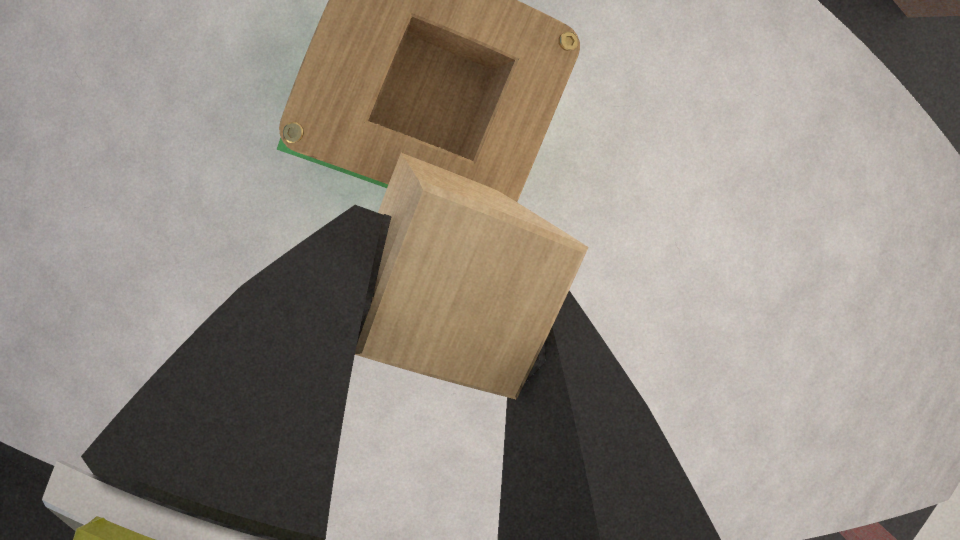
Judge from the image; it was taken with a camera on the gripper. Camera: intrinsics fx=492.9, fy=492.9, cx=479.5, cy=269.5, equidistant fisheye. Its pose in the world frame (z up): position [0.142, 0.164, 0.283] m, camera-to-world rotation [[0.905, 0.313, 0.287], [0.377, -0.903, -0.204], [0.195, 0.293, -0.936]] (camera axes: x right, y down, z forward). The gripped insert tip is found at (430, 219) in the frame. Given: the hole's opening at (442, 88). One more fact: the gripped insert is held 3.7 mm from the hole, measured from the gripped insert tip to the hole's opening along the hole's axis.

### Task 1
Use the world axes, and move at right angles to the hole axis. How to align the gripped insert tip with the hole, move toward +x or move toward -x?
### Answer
-x

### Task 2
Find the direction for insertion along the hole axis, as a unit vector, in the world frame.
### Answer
[0.00, 0.00, -1.00]

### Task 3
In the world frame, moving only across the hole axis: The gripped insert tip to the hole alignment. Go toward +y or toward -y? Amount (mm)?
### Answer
39 mm +y

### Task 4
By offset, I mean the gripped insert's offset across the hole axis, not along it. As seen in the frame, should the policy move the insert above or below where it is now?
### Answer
Above

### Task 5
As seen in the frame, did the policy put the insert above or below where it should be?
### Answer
Below
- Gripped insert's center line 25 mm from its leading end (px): (439, 238)
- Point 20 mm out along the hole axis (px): (452, 83)
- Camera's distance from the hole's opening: 15.5 cm
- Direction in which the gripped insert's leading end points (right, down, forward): [-0.20, -0.29, 0.94]
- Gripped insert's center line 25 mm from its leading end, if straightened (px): (439, 238)
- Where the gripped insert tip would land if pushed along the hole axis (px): (429, 217)
